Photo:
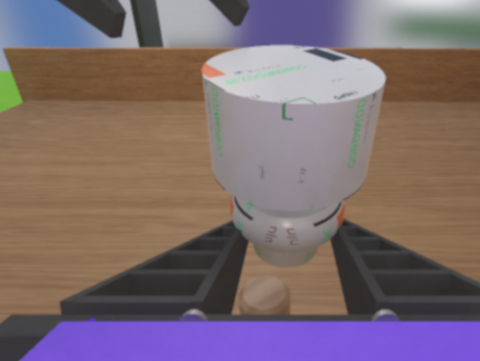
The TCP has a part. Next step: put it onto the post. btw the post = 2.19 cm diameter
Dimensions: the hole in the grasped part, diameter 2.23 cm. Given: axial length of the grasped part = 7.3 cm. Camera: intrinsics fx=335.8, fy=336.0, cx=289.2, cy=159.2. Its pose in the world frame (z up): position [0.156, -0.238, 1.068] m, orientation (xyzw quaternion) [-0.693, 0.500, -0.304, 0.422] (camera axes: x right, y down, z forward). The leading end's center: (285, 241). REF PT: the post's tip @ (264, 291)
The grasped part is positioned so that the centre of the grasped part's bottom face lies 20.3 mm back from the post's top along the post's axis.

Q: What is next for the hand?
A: Swing the part's rear end 5° farther from the camera, pivoting on its leading end. Shift the part 9.6 mm left and 7.5 mm closer to the camera. Then push it straight on.
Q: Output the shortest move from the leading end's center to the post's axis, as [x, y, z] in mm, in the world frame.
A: [-10.5, 6.1, 0.0]
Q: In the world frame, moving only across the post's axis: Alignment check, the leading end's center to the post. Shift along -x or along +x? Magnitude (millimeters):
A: -x, 10.5 mm
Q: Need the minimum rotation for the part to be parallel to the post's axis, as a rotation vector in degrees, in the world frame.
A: [-4, 4, 0]
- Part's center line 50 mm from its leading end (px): (290, 135)
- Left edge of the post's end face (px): (243, 292)
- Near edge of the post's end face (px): (264, 309)
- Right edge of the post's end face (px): (285, 290)
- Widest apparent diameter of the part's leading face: 66 px
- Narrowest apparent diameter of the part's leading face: 49 px
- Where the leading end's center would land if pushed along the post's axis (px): (286, 277)
